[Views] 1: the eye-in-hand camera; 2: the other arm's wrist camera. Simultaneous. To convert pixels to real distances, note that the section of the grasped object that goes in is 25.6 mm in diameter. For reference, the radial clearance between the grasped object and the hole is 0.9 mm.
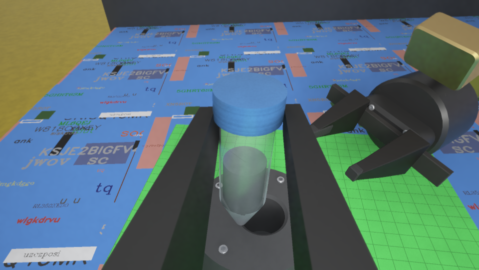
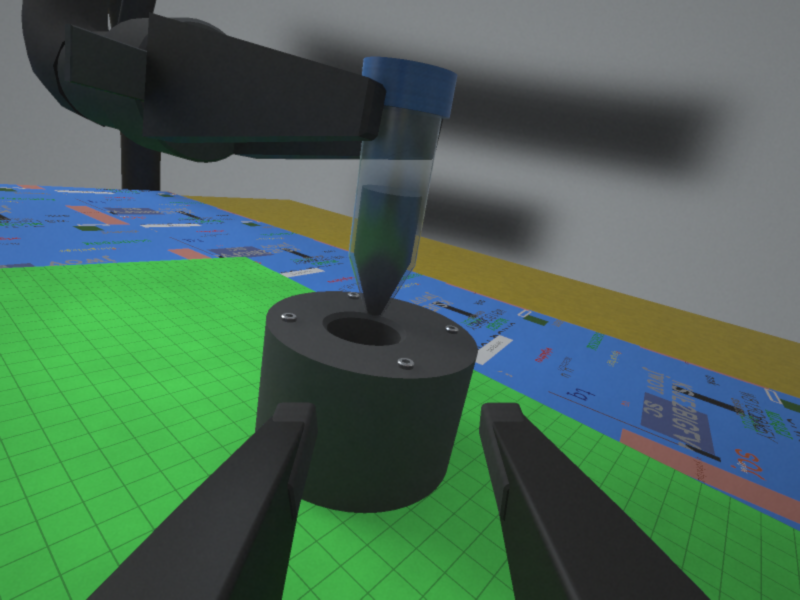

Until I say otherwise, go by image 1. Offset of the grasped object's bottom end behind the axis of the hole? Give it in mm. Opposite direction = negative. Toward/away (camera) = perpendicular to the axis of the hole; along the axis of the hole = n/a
-6

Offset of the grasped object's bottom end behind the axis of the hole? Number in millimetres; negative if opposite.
-6

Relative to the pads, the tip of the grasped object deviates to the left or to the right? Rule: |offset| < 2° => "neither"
left

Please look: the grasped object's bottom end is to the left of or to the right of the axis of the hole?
left

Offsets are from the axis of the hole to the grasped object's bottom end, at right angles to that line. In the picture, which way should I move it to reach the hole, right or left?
right

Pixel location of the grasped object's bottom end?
x=241, y=220

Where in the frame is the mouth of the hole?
x=262, y=213

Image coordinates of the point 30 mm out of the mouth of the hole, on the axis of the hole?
x=263, y=178

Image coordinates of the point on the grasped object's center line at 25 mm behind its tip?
x=242, y=192

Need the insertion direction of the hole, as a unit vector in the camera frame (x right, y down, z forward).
[0.03, 0.79, 0.61]

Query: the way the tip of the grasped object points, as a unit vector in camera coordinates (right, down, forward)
[-0.04, 0.79, 0.61]

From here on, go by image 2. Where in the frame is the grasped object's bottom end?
x=373, y=314

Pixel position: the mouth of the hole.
x=365, y=327

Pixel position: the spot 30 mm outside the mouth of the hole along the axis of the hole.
x=378, y=247

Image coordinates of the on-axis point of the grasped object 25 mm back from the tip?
x=382, y=254

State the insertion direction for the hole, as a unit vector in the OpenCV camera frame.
[-0.18, 0.94, 0.30]

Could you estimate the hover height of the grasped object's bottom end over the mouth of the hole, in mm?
0 mm

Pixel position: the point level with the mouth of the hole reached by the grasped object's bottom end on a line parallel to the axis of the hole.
x=373, y=315

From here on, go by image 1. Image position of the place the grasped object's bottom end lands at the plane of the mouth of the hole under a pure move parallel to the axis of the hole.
x=241, y=221
